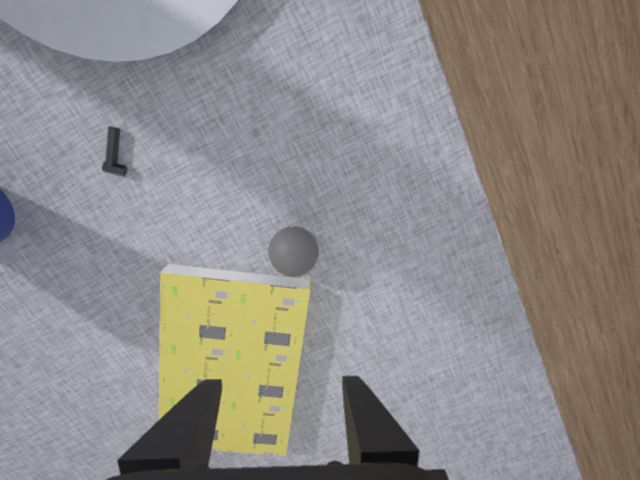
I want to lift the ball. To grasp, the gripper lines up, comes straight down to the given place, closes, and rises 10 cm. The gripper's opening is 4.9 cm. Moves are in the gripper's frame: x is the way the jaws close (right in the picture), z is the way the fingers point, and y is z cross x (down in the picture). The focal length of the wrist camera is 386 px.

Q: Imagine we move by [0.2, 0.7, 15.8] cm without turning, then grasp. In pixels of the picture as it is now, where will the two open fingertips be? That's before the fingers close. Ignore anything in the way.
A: [264, 258] and [325, 257]

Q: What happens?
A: It slips out of the fingers as they lift.
